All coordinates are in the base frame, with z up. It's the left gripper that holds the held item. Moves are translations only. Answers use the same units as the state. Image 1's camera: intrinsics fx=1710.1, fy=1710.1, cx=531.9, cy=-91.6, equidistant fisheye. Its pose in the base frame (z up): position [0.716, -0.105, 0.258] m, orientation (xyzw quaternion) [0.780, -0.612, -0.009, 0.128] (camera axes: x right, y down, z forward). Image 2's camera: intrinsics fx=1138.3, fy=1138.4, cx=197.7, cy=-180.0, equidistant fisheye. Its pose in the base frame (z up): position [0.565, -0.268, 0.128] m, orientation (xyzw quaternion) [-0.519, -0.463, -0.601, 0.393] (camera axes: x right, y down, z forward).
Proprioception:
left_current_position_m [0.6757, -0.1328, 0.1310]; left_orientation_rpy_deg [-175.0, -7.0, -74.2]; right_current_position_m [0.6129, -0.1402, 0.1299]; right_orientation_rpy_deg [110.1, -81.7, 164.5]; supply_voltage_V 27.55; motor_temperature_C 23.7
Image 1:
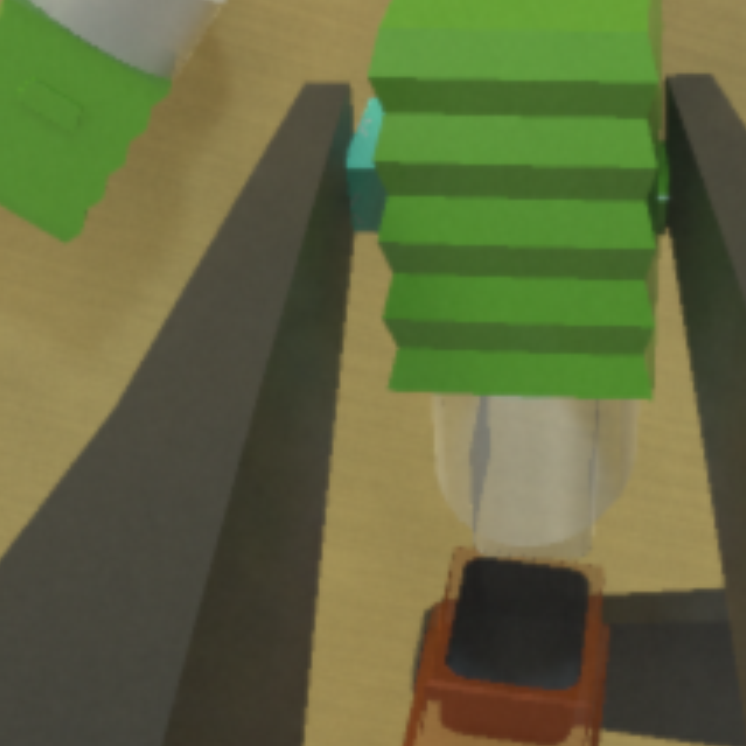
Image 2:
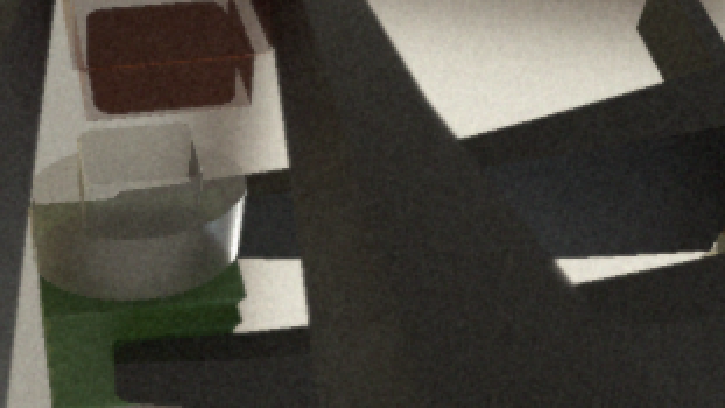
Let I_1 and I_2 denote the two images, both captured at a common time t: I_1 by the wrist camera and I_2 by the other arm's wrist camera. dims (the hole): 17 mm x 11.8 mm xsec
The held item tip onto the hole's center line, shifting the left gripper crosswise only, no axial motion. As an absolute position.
[0.6753, -0.1321, 0.1334]
